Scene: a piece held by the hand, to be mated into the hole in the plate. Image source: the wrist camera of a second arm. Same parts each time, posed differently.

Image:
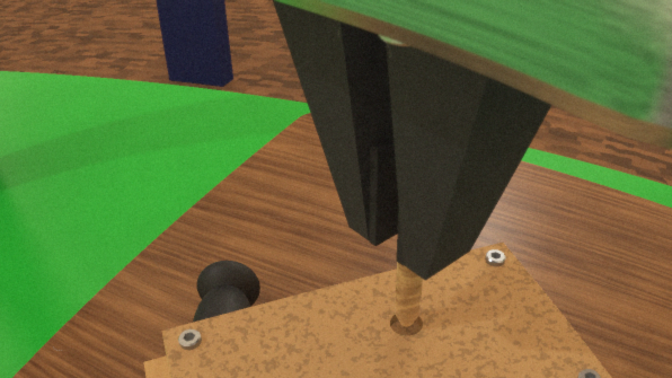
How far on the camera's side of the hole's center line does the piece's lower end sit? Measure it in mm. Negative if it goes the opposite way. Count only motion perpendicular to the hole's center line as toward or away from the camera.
0

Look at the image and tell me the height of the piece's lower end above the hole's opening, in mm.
0 mm

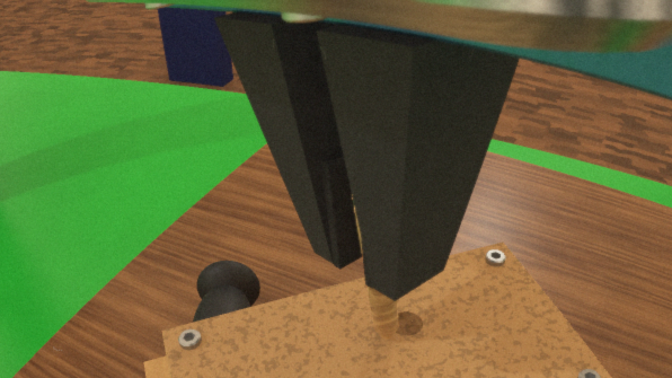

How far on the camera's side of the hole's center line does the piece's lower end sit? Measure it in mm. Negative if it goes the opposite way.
3

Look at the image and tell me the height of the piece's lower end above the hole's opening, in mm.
0 mm
